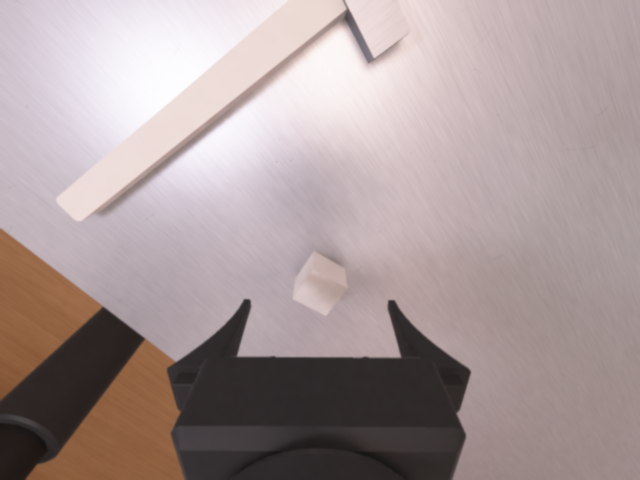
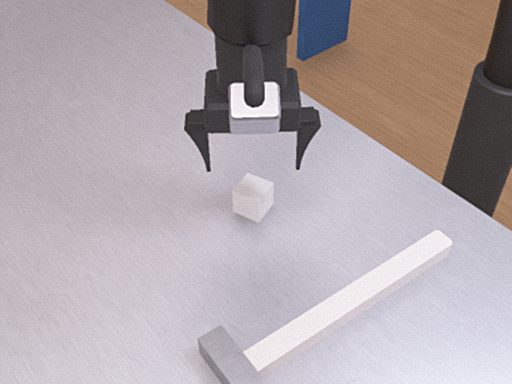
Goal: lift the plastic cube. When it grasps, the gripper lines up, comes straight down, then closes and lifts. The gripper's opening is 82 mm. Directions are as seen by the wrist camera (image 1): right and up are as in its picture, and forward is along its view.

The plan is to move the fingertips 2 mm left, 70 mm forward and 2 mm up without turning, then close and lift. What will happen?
It's held firmly, and lifts cleanly.

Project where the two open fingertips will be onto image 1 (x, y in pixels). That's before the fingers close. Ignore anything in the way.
[267, 282] and [365, 283]

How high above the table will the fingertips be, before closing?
21 mm

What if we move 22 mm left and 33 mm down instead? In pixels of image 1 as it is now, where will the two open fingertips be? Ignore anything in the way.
[214, 358] and [351, 359]

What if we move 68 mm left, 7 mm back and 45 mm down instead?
[128, 384] and [271, 385]
